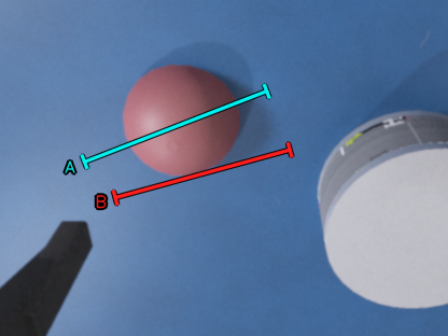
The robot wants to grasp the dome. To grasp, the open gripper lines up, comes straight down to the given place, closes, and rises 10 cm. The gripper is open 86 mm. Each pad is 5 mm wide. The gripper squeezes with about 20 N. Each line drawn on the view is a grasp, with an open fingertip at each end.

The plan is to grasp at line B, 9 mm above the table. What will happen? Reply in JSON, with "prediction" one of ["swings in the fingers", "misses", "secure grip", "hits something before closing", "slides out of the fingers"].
{"prediction": "slides out of the fingers"}
